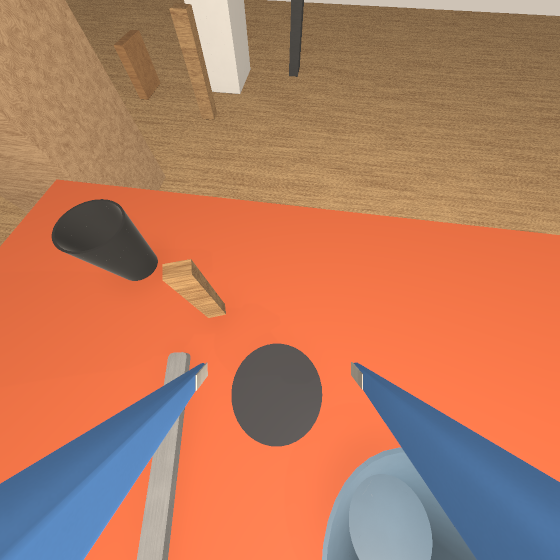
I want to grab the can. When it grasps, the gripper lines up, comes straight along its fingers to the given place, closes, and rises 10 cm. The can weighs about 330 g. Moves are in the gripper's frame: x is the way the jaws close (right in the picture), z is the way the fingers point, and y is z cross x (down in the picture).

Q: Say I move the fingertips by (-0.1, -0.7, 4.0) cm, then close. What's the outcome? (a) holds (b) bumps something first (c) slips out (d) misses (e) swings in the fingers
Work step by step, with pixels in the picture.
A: Open fingertips: (222, 340) and (333, 339)
Their height above the table: 11.0 cm
Way in: clear.
The fingers overlap it by 1.5 cm from their tips.
They meet a corner or a slope.
That's too steep for friction to hold.
Answer: c

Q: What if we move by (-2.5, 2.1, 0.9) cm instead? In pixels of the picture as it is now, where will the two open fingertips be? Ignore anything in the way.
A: (177, 393) and (311, 392)

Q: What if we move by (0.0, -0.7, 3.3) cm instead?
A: (221, 343) and (337, 342)

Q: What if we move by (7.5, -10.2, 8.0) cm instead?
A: (305, 238) and (396, 238)

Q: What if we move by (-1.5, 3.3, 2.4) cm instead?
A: (198, 398) and (321, 398)
